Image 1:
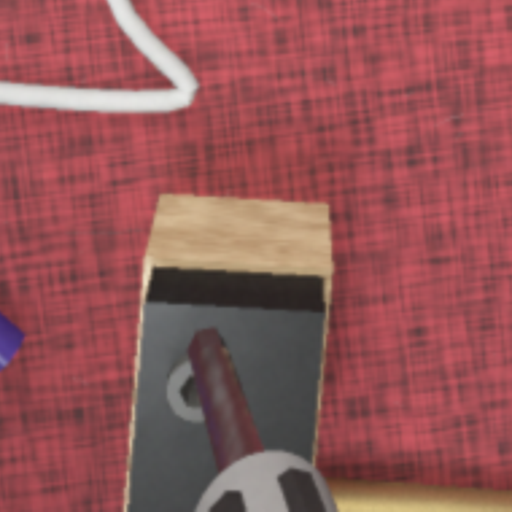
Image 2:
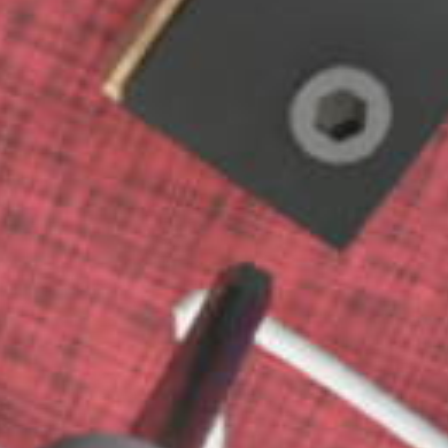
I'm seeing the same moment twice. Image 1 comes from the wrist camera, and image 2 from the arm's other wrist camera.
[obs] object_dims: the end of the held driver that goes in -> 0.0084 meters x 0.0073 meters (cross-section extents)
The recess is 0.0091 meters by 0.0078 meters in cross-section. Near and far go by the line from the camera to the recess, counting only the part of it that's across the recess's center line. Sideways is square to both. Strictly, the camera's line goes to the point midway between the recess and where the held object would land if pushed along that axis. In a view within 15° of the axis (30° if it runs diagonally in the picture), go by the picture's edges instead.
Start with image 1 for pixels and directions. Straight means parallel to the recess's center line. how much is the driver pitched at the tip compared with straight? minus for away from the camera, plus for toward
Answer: -13°

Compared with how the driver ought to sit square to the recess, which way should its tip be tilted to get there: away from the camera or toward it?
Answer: Toward it

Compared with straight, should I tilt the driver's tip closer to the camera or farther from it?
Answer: Closer to the camera.

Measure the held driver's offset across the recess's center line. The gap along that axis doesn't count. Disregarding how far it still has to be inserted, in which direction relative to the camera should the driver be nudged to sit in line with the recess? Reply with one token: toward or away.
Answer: away

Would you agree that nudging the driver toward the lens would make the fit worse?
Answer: Yes

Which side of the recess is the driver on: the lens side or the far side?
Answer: the lens side

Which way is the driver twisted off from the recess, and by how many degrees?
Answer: Counterclockwise, 7°

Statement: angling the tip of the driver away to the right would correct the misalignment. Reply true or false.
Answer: true

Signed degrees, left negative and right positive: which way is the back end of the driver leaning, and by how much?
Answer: +11°

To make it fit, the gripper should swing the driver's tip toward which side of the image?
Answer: Right
